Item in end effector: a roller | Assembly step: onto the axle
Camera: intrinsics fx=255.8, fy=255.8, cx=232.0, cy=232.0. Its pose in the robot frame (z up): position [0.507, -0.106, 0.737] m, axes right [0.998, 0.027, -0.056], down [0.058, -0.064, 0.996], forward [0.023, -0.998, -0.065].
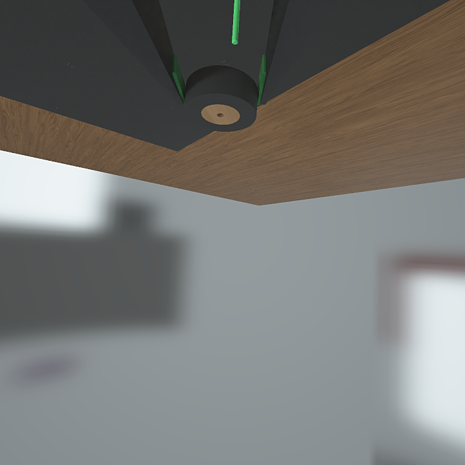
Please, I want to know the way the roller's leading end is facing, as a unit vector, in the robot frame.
[0.00, 0.00, -1.00]
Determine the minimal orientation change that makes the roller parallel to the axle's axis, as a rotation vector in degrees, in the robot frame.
[0, 0, 0]
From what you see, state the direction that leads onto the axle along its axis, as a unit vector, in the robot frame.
[0.00, 0.00, -1.00]
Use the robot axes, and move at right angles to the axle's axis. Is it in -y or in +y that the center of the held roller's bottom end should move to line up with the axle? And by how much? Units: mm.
0 mm
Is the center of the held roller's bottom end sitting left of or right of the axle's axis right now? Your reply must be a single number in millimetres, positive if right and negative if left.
-5
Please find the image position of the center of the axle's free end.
(234, 43)
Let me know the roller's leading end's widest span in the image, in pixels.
72 px
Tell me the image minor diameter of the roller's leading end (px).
44 px
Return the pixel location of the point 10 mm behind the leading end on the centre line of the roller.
(220, 109)
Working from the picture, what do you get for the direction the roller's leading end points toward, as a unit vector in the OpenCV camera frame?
[0.06, -1.00, 0.06]
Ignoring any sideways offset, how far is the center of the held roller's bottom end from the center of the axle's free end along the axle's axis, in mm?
25 mm
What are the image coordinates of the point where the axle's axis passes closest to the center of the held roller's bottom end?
(232, 90)
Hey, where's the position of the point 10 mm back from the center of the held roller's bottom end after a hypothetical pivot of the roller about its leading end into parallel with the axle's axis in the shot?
(221, 109)
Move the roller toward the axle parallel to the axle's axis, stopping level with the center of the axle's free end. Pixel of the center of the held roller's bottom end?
(225, 42)
